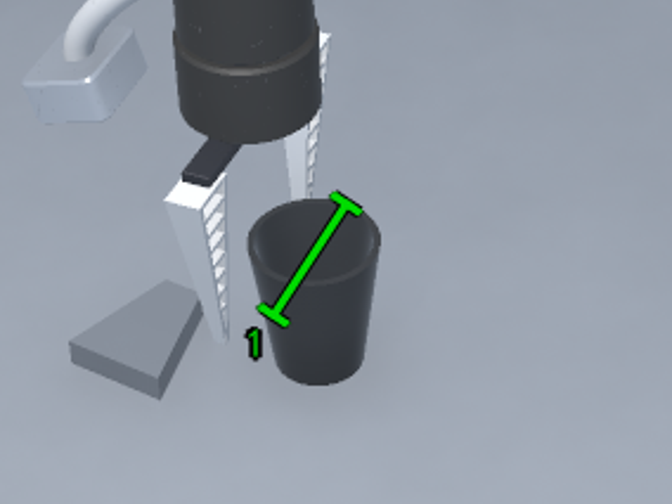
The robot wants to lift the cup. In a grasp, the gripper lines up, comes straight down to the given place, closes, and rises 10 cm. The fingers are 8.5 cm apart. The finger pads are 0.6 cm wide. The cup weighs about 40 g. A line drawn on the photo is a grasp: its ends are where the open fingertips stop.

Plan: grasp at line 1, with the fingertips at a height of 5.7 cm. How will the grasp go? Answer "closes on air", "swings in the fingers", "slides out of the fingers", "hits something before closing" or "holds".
holds
